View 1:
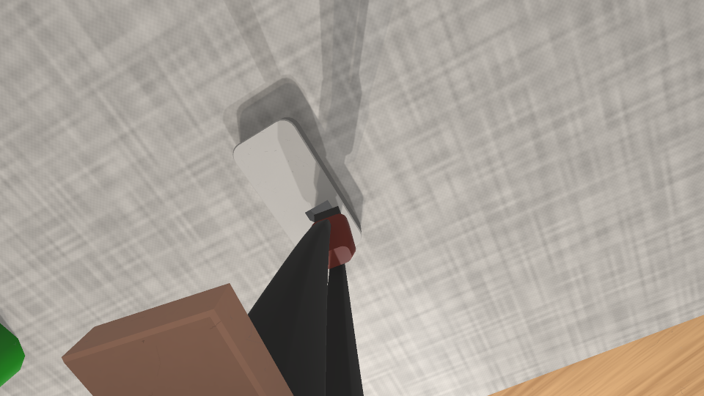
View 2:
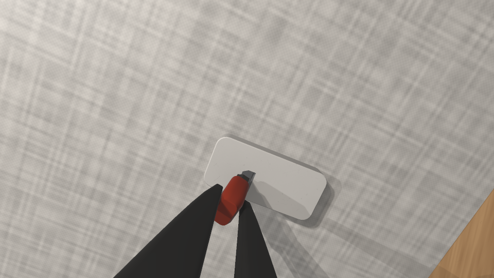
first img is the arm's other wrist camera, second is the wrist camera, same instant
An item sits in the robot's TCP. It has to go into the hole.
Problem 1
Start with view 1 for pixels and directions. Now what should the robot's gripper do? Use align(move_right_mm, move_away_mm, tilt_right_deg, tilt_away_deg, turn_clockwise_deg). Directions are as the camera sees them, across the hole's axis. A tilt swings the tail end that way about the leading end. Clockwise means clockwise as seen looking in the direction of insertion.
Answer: align(-5.4, -1.0, -8, -5, -11)
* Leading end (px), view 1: [328, 216]
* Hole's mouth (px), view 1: [320, 212]
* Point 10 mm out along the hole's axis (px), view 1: [319, 219]
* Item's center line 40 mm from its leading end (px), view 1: [334, 253]
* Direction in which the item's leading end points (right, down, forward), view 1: [-0.14, -0.41, 0.90]
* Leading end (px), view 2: [239, 182]
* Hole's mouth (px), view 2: [245, 180]
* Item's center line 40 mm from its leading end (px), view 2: [225, 209]
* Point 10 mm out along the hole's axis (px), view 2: [245, 185]
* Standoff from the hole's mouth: 0.0012 m
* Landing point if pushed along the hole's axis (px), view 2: [239, 182]
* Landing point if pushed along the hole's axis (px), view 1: [328, 215]
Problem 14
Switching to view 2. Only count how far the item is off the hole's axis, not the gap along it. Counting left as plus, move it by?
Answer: -5.1 mm
